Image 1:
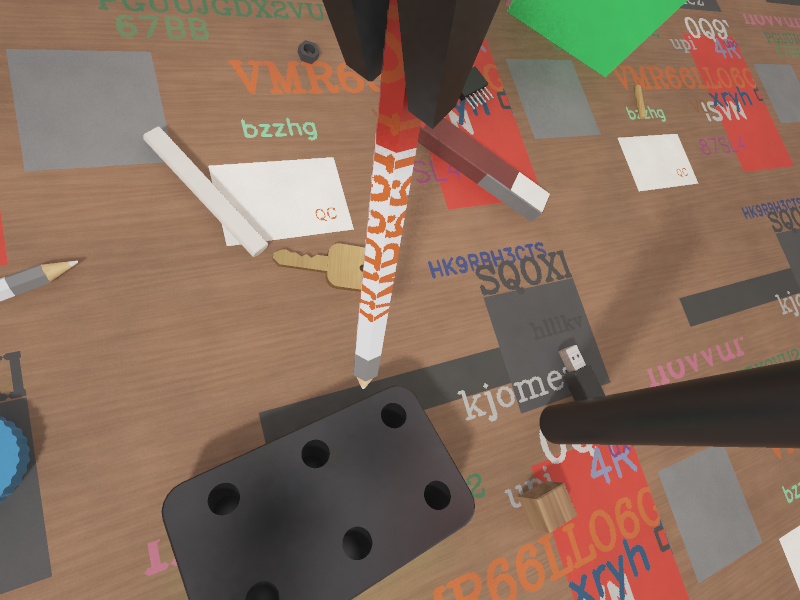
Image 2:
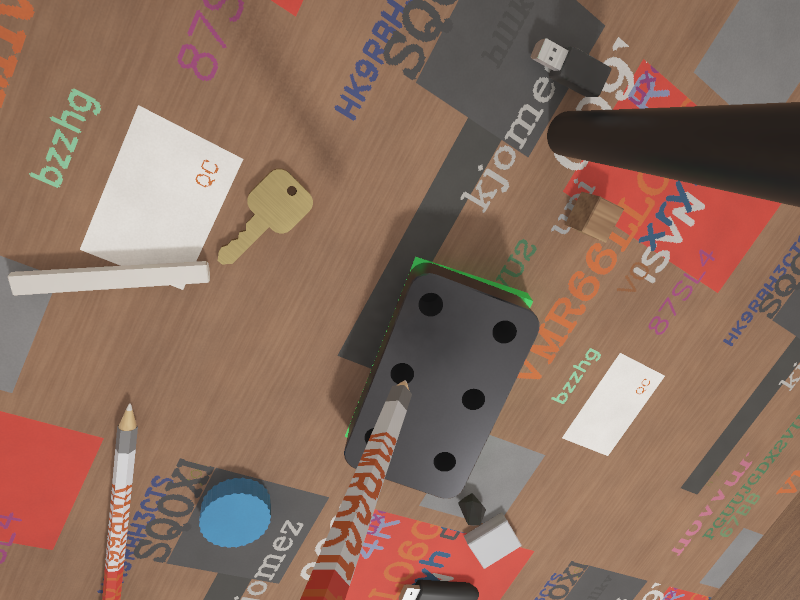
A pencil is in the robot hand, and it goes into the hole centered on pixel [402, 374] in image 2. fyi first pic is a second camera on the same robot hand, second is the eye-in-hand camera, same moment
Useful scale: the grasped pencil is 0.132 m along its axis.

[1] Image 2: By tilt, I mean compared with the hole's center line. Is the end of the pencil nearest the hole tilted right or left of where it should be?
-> right
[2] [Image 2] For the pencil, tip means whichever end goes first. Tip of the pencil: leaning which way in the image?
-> Right
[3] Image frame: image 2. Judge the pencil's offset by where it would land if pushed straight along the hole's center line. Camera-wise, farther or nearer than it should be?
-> Nearer
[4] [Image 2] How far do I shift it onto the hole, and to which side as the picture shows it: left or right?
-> 1.2 mm to the left
